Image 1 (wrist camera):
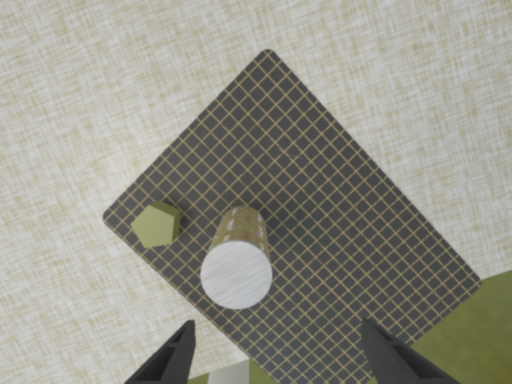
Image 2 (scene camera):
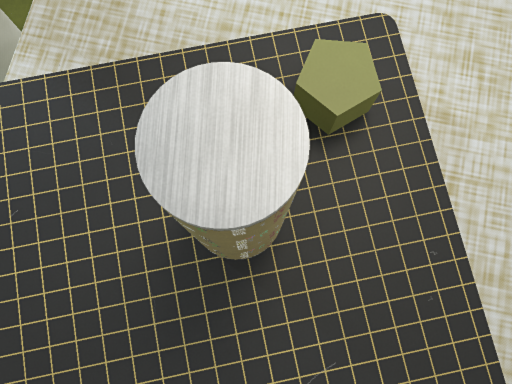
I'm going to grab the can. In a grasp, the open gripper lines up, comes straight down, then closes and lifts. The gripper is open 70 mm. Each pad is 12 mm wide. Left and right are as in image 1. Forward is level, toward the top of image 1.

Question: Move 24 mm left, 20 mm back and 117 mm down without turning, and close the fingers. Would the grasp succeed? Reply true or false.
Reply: true

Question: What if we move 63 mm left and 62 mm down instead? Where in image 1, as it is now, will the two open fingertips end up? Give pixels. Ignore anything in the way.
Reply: (113, 272) and (225, 271)

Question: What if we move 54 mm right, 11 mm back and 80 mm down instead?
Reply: (297, 276) and (398, 276)

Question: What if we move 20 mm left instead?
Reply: (147, 333) and (313, 331)

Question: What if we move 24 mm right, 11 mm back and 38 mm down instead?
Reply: (253, 308) and (379, 307)

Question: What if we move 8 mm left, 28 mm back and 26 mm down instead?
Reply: (192, 351) and (326, 350)

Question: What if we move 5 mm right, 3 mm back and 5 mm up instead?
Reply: (205, 347) and (377, 346)

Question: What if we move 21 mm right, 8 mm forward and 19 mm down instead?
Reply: (247, 292) and (392, 291)
